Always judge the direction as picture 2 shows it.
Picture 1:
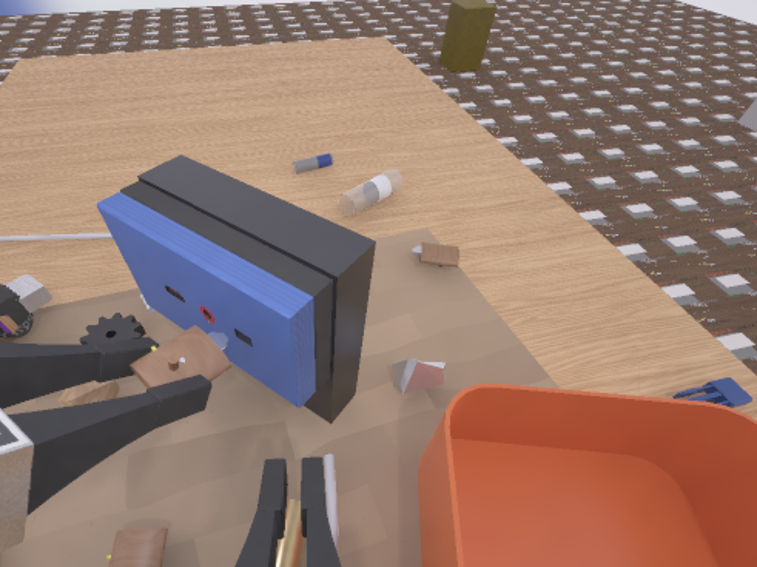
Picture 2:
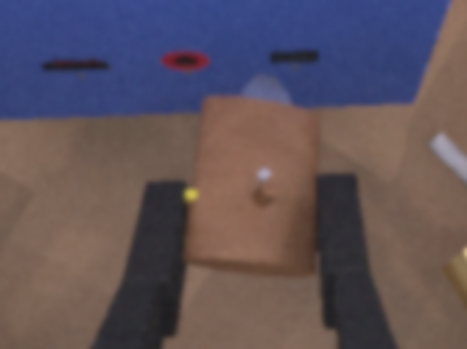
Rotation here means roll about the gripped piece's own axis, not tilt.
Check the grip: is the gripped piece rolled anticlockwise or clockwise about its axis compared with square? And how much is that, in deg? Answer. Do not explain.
18.7° clockwise

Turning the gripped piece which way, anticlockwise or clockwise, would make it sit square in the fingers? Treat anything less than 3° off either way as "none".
anticlockwise
